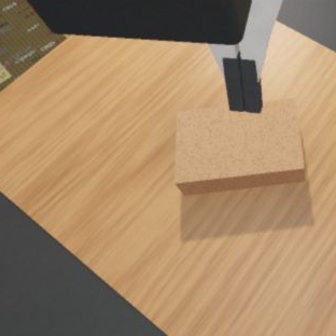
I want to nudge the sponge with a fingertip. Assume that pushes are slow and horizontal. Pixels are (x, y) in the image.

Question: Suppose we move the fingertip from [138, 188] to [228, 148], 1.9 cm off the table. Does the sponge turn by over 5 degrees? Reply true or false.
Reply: false
